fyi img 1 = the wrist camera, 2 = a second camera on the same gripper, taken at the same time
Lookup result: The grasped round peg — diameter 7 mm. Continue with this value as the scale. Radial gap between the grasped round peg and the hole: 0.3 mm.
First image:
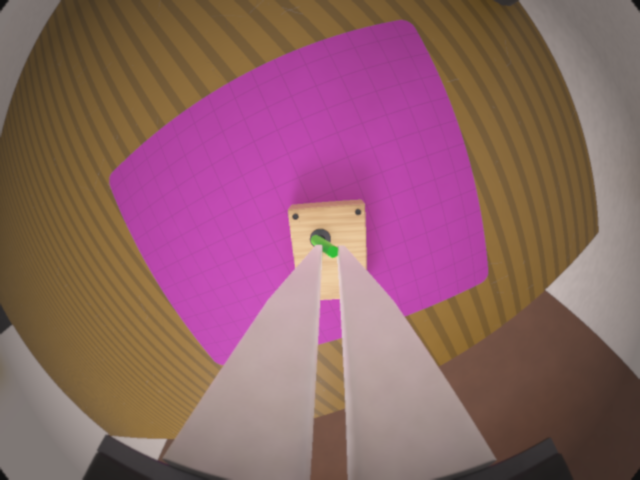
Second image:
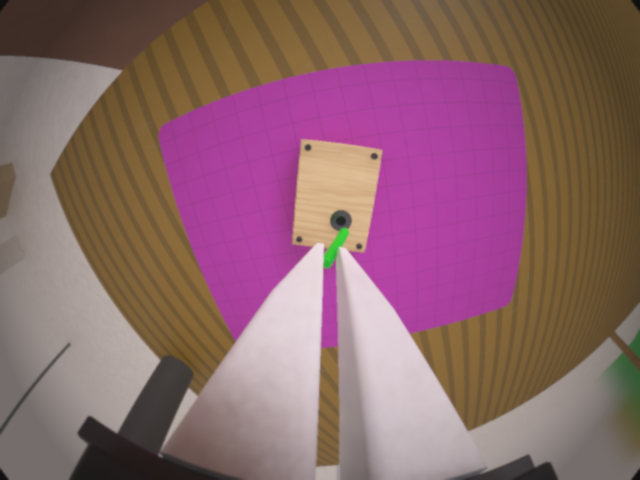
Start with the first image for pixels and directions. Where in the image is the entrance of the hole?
(320, 239)

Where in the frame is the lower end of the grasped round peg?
(315, 239)

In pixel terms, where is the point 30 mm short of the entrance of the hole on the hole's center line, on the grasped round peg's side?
(318, 254)

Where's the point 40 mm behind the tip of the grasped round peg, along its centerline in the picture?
(332, 251)

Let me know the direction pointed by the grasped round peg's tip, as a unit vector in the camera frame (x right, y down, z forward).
[-0.25, -0.16, 0.95]

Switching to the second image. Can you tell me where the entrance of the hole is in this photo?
(341, 221)

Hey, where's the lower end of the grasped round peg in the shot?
(344, 232)

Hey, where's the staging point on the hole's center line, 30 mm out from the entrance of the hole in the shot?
(343, 235)

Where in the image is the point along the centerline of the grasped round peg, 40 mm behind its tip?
(326, 262)

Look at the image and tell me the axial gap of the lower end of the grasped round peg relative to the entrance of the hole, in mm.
11.9 mm

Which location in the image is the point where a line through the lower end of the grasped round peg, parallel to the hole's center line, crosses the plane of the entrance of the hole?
(343, 226)

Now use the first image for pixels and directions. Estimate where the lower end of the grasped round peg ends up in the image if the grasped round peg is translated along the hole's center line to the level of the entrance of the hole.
(316, 234)

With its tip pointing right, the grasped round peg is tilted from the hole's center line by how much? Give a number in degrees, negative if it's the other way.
-15

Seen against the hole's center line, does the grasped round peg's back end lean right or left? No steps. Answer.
Right

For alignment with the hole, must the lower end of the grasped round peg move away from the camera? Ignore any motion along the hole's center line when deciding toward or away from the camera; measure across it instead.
Yes

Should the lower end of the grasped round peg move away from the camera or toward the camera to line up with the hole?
Away

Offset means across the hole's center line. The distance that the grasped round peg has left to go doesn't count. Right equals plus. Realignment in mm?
3.5 mm

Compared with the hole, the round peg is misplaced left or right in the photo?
Left

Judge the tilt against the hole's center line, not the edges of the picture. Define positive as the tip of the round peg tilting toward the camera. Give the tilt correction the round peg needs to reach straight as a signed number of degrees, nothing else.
12

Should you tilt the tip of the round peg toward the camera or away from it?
toward
